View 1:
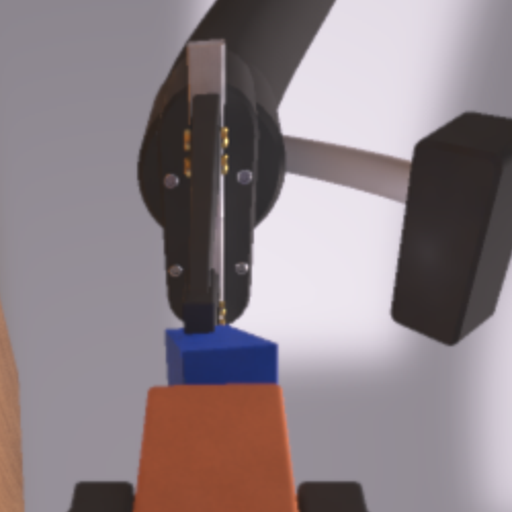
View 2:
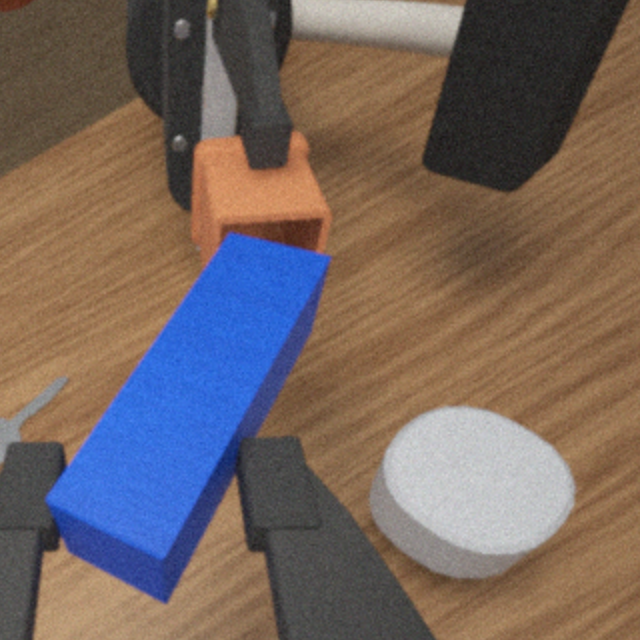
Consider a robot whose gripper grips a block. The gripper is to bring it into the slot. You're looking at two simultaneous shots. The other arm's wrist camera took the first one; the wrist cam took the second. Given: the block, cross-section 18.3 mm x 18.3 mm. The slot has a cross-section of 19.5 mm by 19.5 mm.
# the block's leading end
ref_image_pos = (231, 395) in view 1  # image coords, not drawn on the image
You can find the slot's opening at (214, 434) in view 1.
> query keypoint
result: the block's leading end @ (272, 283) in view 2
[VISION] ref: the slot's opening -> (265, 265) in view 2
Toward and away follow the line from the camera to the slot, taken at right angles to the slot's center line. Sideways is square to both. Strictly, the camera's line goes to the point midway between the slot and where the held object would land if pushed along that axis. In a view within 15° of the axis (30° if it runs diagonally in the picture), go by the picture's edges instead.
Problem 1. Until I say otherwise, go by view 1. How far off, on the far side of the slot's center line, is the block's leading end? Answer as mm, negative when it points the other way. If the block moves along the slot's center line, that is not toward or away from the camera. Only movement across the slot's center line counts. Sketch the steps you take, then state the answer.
View 1: tip at (231, 395), slot at (214, 434)
View 2: tip at (272, 283), slot at (265, 265)
Let g be the gap along the axis, d the offset away from view 1's camera, and s the offset to the right in view 1
s ≈ 3.3 mm
In view 1 it looks 7.3 mm out along the axis: 0.68 g - 0.73 d + 0.02 s = 7.3
In view 2 it looks 0.5 mm across the axis (right is positive): -0.93 d + 0.36 s = 0.5
Solving: g = 11.4 mm, d = 0.7 mm
Answer: 0.7
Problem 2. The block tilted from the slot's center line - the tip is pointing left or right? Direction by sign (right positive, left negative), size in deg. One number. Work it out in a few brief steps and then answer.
Tip at (231, 395)
50 mm back along its center line: (202, 363)
If it were straight, that would be at (227, 268)
The difference has a component of 27.5 px left
At about 3.84 px/mm, that's 27.5 / 3.84 = 7.2 mm
Its back end leans asin(7.2 / 50) = 8° that way, so its tip points right
Answer: 8
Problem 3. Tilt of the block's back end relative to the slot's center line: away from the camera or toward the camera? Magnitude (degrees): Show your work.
Tip at (231, 395)
50 mm back along its center line: (202, 363)
If it were straight, that would be at (227, 268)
The difference has a component of 80.0 px away from the camera
At about 3.33 px/mm, that's 80.0 / 3.33 = 24.0 mm
Its back end leans asin(24.0 / 50) = 29° that way, so its tip points toward the camera
Answer: away, 29°
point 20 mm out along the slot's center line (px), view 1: (213, 366)
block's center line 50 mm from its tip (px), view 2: (148, 488)
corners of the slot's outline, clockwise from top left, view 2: (221, 224), (324, 217), (304, 302), (214, 306)
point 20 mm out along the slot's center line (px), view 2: (281, 324)
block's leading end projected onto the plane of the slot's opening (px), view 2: (263, 250)
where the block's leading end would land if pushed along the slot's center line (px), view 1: (232, 436)
